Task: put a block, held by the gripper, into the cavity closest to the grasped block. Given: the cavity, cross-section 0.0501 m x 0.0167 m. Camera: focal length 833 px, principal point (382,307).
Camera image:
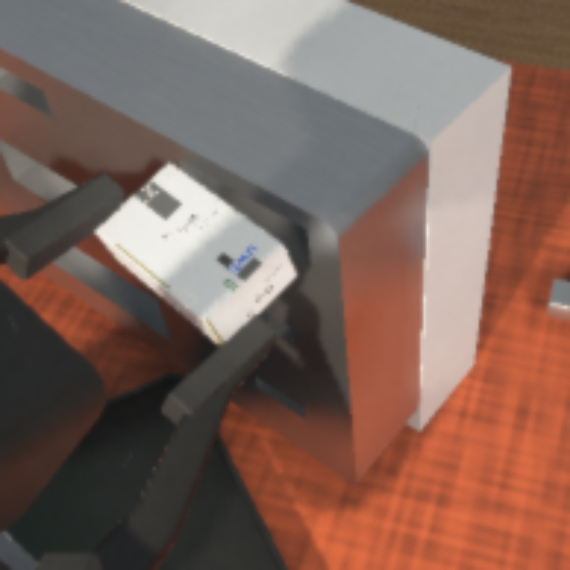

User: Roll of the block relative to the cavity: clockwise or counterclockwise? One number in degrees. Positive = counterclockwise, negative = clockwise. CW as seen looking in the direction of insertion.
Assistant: +1
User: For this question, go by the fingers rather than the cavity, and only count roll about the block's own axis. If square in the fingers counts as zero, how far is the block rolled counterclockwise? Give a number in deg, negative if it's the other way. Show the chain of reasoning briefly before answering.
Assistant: Across its leading end, its midline runs from (181,179) to (289,258)
Square in the fingers, that would run from (173,160) to (293,273)
So it's rolled about 26° counterclockwise
Final answer: +26
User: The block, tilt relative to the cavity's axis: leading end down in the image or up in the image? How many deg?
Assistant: Up, 3°
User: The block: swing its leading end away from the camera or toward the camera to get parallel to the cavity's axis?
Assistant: Away
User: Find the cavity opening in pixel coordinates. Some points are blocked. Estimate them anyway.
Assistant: (244,214)
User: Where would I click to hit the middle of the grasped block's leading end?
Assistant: (233,217)
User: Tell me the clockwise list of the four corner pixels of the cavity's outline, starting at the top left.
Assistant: (178,159), (307,229), (311,270), (189,200)
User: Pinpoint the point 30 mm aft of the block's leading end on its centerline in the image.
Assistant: (157,288)
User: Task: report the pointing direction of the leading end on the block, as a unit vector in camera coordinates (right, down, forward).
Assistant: [0.66, -0.70, 0.27]
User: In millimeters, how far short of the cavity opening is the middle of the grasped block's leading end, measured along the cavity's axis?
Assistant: 4.4 mm
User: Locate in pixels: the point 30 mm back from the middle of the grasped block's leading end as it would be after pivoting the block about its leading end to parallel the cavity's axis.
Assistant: (158,280)
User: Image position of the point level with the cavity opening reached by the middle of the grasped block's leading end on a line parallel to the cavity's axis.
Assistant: (243,208)
